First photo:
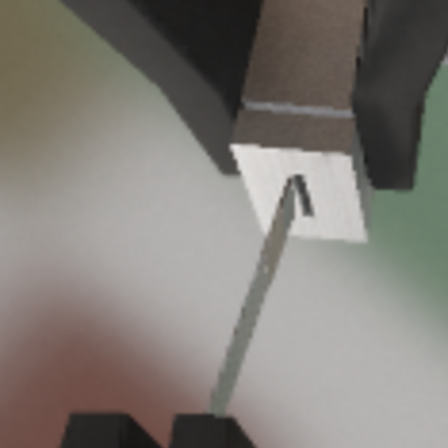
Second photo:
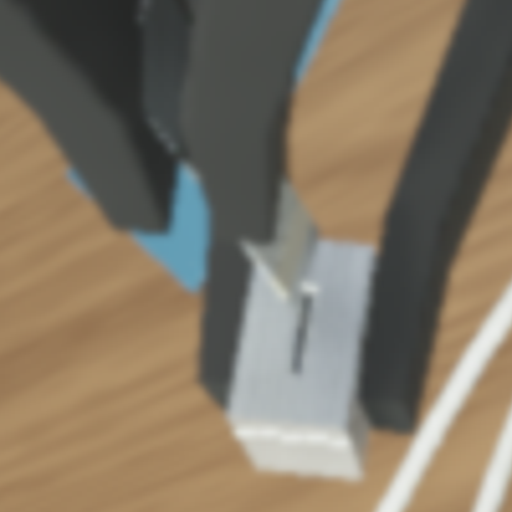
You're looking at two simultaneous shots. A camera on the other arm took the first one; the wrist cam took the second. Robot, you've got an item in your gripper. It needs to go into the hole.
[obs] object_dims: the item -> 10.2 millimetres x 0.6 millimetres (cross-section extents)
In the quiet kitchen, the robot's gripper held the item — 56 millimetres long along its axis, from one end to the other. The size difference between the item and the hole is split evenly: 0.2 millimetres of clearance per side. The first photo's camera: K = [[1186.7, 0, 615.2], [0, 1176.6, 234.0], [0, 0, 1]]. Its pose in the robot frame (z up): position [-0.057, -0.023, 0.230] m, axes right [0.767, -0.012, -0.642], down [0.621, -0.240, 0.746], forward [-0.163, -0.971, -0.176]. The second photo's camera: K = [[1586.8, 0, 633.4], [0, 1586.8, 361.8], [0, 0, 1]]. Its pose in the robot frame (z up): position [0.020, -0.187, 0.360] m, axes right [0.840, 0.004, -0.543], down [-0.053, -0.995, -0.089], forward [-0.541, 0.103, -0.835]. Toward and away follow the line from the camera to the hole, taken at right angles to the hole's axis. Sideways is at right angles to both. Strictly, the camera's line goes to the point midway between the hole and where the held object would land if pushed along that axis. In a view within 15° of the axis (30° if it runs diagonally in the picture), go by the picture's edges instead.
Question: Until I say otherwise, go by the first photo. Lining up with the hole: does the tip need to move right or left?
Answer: Right
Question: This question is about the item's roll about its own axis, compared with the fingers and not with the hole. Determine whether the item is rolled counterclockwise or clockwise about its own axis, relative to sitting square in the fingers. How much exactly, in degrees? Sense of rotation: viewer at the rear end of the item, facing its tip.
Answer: Clockwise, 9°
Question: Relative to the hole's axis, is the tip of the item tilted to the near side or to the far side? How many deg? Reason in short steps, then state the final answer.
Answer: If it were straight, the item would be seen about 63° from end-on
It's seen about 66° from end-on
Its rear end leans 66 - 63 = 3° to the far side, so its tip points to the near side
So: Near side, 3°
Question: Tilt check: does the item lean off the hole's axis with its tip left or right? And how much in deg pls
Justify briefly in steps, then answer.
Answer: Tip at (291, 196)
20 mm back along its center line: (236, 351)
If it were straight, that would be at (260, 354)
The difference has a component of 24.0 px left
At about 9.44 px/mm, that's 24.0 / 9.44 = 2.5 mm
Its rear end leans asin(2.5 / 20) = 7° that way, so its tip points right
So: Right, 7°
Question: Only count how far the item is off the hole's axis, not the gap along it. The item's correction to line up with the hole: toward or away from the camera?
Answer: Away
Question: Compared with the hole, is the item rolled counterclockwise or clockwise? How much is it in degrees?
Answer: Clockwise, 7°
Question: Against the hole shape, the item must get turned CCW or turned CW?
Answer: CCW
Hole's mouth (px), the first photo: (304, 196)
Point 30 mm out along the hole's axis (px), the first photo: (259, 429)
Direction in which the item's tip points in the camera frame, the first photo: [0.18, -0.88, 0.44]
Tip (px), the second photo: (306, 270)
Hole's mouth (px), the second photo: (302, 329)
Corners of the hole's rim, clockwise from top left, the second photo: (304, 287), (313, 288), (299, 372), (290, 371)
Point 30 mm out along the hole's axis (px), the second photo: (265, 227)
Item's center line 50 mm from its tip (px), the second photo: (160, 58)
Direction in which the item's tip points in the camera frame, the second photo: [0.06, 0.32, 0.95]
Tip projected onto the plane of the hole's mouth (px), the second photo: (309, 280)
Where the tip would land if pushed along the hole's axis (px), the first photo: (296, 172)
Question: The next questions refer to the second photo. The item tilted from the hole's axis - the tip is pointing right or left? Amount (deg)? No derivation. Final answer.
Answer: Right, 7°
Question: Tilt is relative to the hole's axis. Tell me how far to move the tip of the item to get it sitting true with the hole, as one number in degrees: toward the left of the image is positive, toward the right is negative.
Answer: 7°
